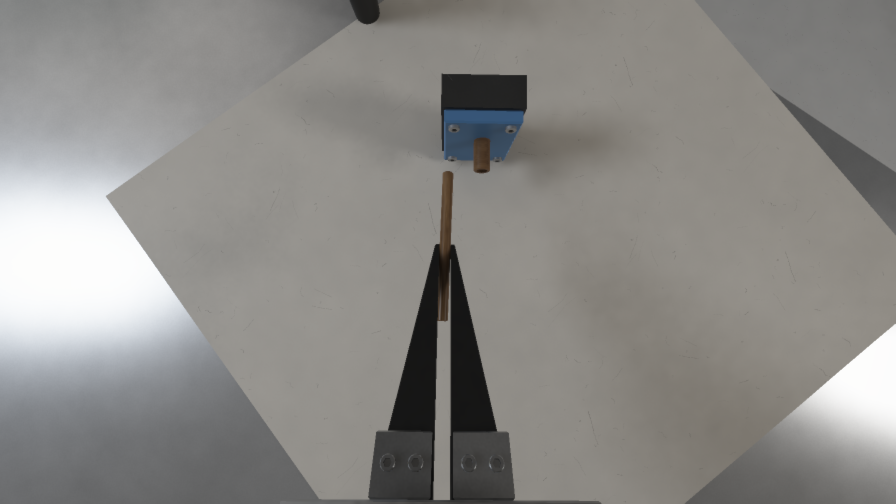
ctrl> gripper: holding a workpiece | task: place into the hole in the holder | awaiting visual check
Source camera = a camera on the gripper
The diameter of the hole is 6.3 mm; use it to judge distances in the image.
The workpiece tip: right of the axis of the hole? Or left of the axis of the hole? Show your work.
Tip at x=448, y=172, hole at x=481, y=171
Gap along the axis ≈ 11.2 mm
Pushed straight in, it lands at x=448, y=150
Its miss has a component of 33.4 px left
Scale that way ≈ 1.88 px/mm
Offset = 33.4 / 1.88 = 17.8 mm
Answer: left

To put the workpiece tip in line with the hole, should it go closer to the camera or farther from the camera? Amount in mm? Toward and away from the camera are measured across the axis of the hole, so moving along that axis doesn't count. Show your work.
Tip at x=448, y=172, hole at x=481, y=171
Gap along the axis ≈ 11.2 mm
Pushed straight in, it lands at x=448, y=150
Its miss has a component of 21.0 px closer to the camera
Scale that way ≈ 0.64 px/mm
Offset = 21.0 / 0.64 = 32.8 mm
Answer: 32.8 mm farther

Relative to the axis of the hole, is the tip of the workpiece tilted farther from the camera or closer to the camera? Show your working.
If it were straight, the workpiece would be seen about 73° from end-on
It's seen about 68° from end-on
Its back end leans 73 - 68 = 5° closer to the camera, so its tip points farther from the camera
Answer: farther

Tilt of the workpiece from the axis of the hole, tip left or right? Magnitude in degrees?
1 degree right
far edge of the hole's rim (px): x=481, y=172
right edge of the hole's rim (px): x=487, y=171
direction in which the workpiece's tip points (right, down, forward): [0.04, -0.99, 0.16]
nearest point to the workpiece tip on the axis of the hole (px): x=481, y=190
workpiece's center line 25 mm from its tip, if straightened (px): x=447, y=224
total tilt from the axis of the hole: 5 degrees
